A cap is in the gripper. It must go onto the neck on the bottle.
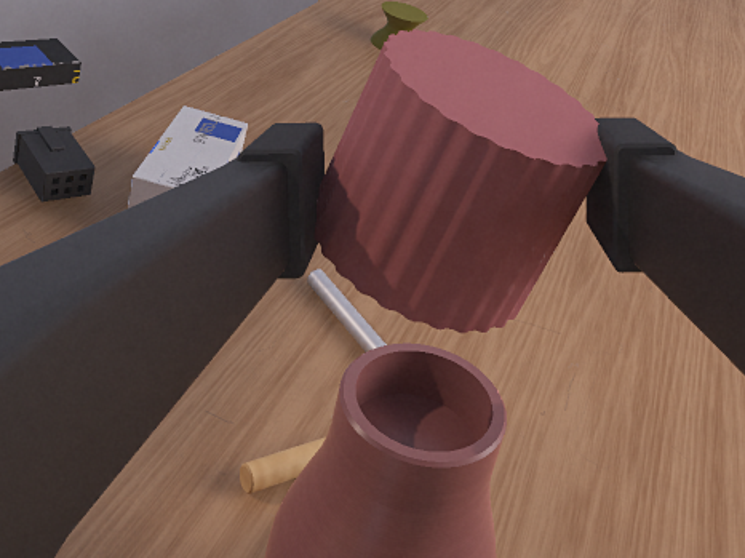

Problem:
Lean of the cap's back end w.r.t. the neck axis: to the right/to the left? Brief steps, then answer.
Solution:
Leading end at x=418, y=249
20 mm back along its center line: x=474, y=140
If it were straight, that would be at x=448, y=131
The difference has a component of 28.2 px to the right
At about 7.0 px/mm, that's 28.2 / 7.0 = 4.0 mm
Its back end leans asin(4.0 / 20) = 12° that way, so its leading end points to the left
Answer: right
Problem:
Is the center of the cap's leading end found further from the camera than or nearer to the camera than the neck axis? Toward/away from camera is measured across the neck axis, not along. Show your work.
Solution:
Leading end at x=418, y=249, neck at x=424, y=397
Gap along the axis ≈ 32.8 mm
Pushed straight on, it lands at x=376, y=418
Its miss has a component of 32.9 px nearer to the camera
Scale that way ≈ 4.18 px/mm
Offset = 32.9 / 4.18 = 7.9 mm
Answer: nearer
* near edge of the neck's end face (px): x=411, y=457
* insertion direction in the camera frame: [-0.22, 0.91, 0.35]
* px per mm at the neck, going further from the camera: 4.0
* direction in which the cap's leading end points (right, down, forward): [-0.41, 0.85, 0.34]
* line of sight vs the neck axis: 50°
